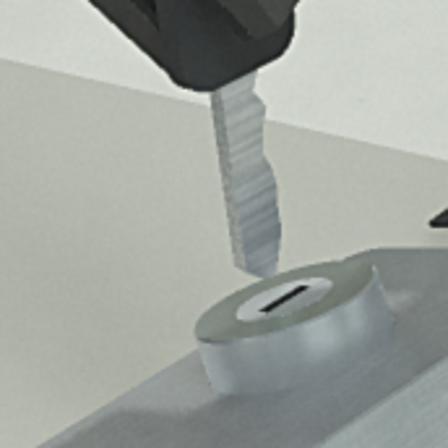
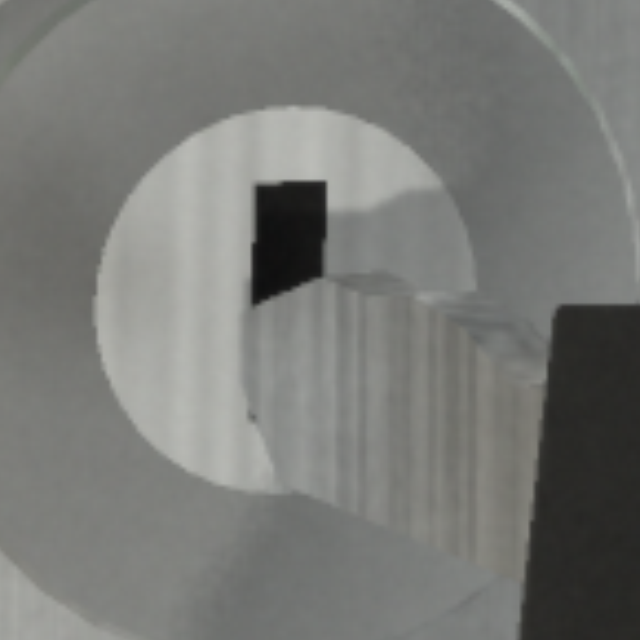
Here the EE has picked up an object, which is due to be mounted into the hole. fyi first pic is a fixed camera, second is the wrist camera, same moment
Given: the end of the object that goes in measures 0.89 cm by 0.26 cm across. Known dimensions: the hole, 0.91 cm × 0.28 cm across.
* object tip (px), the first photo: x=264, y=274
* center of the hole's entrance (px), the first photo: x=284, y=299
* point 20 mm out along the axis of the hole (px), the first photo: x=240, y=173
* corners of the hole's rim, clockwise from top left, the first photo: x=256, y=312, x=299, y=286, x=311, y=286, x=268, y=312
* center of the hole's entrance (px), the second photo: x=287, y=300
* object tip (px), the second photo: x=271, y=344
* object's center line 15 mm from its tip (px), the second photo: x=481, y=417
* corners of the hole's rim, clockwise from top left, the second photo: x=253, y=182, x=326, y=181, x=321, y=418, x=248, y=420
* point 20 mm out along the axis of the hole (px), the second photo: x=428, y=415
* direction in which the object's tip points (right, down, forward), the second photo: [-0.46, -0.06, 0.89]
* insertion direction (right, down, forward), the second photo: [-0.22, -0.08, 0.97]
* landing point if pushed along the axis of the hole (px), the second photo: x=246, y=322
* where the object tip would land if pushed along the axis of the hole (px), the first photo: x=273, y=301
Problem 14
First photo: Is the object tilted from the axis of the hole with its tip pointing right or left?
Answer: left
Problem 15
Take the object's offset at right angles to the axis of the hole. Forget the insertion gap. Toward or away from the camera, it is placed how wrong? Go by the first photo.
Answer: Too far away from the camera
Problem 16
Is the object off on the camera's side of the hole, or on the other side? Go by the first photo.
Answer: the other side
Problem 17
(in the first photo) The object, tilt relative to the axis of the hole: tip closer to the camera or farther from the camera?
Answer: farther
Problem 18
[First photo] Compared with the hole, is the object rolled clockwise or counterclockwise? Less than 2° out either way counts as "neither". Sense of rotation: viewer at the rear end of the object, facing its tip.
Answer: neither
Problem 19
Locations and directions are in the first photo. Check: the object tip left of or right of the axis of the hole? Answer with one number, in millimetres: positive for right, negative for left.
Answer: -1.6
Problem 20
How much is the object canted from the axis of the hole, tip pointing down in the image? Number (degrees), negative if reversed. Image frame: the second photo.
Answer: 1.1
